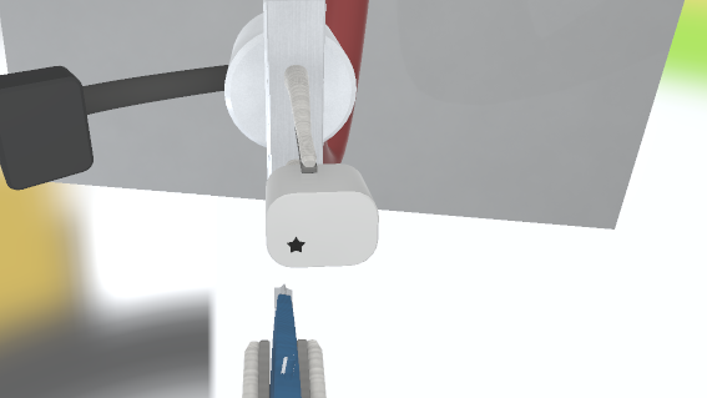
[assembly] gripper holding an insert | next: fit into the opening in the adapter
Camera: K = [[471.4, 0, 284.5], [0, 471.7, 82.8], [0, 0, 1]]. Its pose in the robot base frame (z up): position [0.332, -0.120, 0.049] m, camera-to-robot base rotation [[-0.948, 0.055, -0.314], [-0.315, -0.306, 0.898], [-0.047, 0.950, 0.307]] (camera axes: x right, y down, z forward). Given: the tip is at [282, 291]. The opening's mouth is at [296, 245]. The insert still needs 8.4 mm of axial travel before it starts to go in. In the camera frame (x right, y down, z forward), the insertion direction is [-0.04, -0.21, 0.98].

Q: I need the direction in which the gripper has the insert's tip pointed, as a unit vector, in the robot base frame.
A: [-0.30, 0.94, 0.12]
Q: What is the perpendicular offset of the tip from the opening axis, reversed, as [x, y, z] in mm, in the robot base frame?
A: [-3.6, -0.2, -7.6]
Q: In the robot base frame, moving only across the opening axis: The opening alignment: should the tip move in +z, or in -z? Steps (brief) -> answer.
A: Move right ≈ 4.4 mm, along [-0.96, -0.27, -0.12]
Move away from the camera ≈ -7.2 mm, along [-0.09, -0.13, 0.99]
z: 4.4 × -0.12 + -7.2 × 0.99 = -7.7 mm
So: -z
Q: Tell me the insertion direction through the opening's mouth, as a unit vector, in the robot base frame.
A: [-0.28, 0.95, 0.10]
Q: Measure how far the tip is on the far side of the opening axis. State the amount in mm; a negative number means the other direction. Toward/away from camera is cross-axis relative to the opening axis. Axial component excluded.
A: 7.2
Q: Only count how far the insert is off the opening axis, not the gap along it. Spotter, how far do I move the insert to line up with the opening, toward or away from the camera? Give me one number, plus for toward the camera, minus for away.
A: +7.2 mm
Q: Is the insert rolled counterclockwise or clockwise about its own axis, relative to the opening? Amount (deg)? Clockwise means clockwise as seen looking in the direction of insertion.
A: Clockwise, 10°
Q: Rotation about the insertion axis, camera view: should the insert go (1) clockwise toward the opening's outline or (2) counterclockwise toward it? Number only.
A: 2
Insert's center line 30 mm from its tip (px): [284, 389]
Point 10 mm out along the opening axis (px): [298, 267]
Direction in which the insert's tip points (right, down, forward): [-0.02, -0.19, 0.98]
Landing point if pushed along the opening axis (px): [281, 271]
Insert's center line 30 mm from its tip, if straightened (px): [288, 392]
